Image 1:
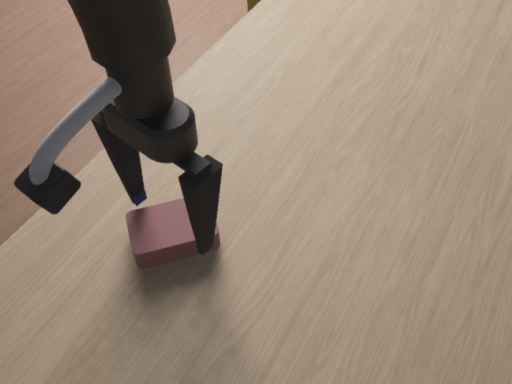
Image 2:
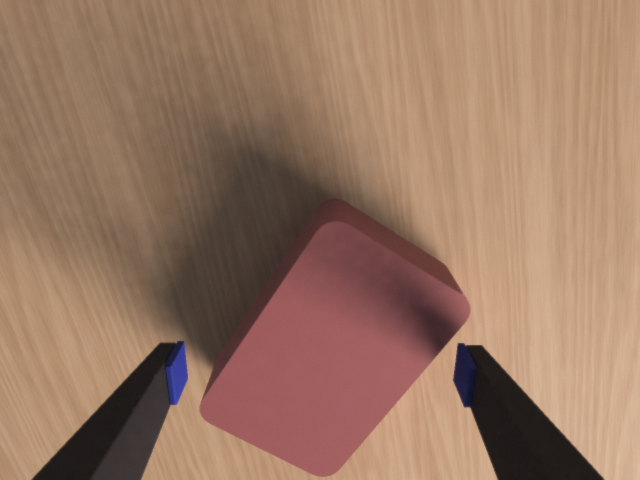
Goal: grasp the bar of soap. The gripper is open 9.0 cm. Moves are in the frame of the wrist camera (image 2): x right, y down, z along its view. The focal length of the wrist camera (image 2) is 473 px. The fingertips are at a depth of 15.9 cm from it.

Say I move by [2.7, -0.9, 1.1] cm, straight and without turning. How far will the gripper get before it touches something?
About 1.3 cm
